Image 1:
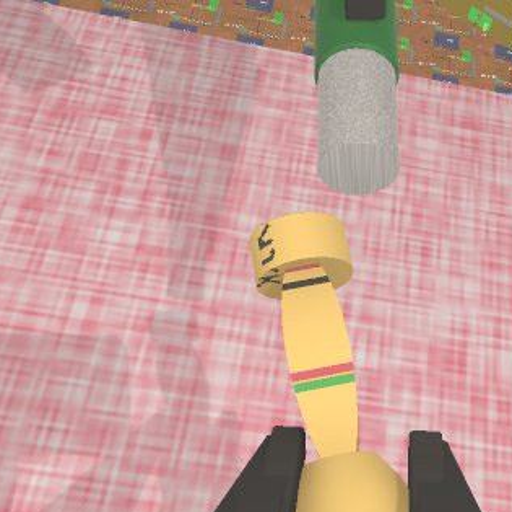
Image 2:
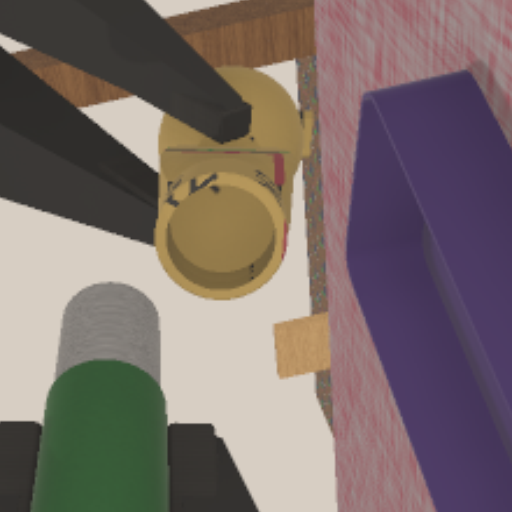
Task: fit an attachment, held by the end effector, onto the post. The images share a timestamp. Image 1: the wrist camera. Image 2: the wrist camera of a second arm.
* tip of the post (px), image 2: (110, 324)
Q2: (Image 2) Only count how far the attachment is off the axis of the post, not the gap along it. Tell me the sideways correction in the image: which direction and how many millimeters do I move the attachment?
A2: Left, 16 mm
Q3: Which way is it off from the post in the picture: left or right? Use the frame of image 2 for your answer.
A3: Right
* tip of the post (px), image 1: (358, 170)
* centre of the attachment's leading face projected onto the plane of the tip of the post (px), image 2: (221, 249)
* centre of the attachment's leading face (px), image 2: (220, 238)
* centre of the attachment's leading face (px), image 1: (296, 235)
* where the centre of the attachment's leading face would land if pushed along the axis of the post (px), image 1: (297, 221)
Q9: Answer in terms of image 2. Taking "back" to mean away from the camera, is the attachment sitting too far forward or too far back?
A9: too far forward
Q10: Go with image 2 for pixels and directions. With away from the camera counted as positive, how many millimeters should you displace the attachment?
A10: 12 mm
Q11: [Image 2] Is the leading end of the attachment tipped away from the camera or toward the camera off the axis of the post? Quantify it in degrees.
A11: toward, 10 degrees
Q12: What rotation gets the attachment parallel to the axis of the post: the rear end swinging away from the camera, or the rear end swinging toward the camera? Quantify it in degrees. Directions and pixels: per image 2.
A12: toward, 10 degrees
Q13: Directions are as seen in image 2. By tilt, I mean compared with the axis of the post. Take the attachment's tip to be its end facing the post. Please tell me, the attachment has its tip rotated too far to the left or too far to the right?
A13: Too far to the left.
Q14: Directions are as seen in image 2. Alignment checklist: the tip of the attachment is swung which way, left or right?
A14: left
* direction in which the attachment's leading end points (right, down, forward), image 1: [-0.19, -0.95, 0.24]
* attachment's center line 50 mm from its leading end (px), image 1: (345, 488)
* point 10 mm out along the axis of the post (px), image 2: (112, 290)
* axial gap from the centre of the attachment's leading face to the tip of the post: 3 mm
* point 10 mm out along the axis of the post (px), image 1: (359, 219)
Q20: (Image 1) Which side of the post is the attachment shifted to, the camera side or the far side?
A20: The far side, 16 mm.
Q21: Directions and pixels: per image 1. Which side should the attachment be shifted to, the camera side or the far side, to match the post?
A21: The camera side, 16 mm.
